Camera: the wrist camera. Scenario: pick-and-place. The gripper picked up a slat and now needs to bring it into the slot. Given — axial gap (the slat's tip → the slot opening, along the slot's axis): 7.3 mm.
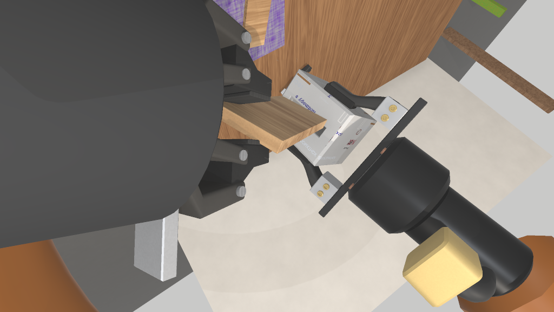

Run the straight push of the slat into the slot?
No. Swing the slat's rear end 8° toward the top of the picture and 16° to the far side, pivoting on its leading end. Turn it 9° clockwise, as seen from its rear end. Shift the slat 2.8 mm toward the bottom of the picture and 1.9 mm to the far side. Then guide it straight in.

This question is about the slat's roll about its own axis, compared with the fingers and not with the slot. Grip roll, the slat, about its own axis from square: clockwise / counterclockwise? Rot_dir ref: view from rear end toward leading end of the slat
Clockwise
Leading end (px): [302, 111]
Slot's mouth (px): [304, 115]
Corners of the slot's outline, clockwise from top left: [290, 96], [325, 127], [318, 136], [285, 105]
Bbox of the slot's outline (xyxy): [285, 96, 325, 136]
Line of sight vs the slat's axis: 18°
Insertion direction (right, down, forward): [0.60, -0.01, 0.80]
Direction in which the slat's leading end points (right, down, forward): [0.39, -0.23, 0.89]
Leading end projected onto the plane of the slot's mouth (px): [307, 112]
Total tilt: 18°
